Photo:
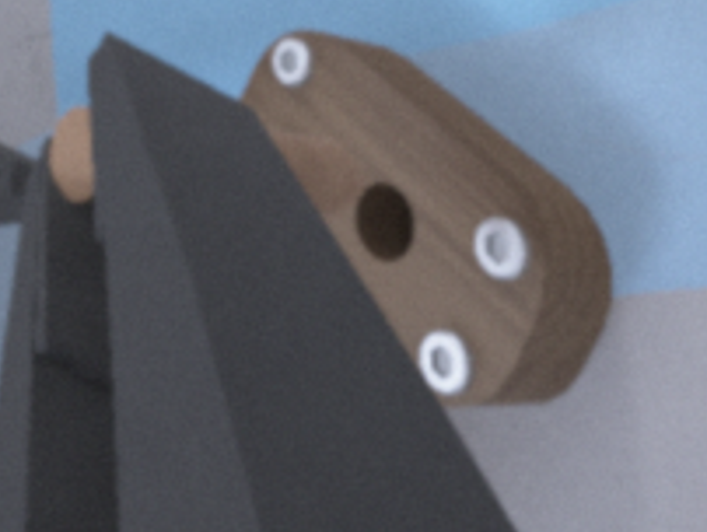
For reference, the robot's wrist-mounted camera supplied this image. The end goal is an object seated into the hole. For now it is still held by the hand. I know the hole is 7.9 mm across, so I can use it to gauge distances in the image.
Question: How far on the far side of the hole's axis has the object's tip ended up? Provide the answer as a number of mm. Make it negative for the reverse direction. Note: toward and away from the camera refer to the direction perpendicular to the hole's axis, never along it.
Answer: -3.7
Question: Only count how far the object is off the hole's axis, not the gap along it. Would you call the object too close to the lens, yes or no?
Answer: Yes
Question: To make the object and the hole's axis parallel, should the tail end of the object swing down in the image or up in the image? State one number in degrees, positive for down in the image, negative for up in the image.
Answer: -1
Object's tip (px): [351, 180]
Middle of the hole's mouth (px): [384, 221]
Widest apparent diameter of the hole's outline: 81 px
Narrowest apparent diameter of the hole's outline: 58 px
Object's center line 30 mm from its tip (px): [150, 160]
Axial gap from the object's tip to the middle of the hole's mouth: 10.8 mm
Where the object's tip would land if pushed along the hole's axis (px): [411, 188]
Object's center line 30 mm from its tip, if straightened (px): [154, 154]
